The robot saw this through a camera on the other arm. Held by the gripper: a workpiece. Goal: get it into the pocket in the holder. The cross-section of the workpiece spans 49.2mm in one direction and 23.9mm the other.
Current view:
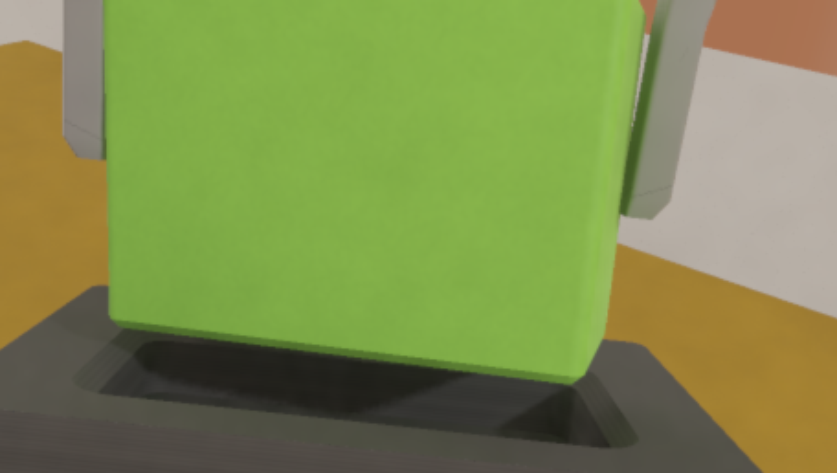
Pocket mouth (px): [359, 376]
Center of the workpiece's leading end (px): [363, 334]
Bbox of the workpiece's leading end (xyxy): [117, 296, 594, 384]
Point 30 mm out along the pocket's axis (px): [390, 86]
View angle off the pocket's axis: 74 degrees
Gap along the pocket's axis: 4.6 mm
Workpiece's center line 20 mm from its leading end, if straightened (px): [384, 142]
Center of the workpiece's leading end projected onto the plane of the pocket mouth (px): [359, 374]
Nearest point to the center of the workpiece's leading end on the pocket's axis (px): [363, 335]

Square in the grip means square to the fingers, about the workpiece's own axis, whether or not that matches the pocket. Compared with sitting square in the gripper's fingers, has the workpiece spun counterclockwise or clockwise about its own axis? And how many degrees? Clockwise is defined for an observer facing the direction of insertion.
16 degrees clockwise

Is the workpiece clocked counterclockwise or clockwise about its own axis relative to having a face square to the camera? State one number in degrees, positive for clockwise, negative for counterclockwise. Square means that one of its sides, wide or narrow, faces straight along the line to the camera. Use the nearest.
17

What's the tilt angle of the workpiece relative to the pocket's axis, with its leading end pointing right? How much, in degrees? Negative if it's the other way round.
3

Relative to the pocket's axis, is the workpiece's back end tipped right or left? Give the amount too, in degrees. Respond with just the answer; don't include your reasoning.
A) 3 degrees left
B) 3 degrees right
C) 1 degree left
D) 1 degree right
A

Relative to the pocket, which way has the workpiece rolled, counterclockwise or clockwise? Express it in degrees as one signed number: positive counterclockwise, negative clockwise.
-16

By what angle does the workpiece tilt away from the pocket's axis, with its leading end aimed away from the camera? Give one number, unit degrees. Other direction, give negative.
-2
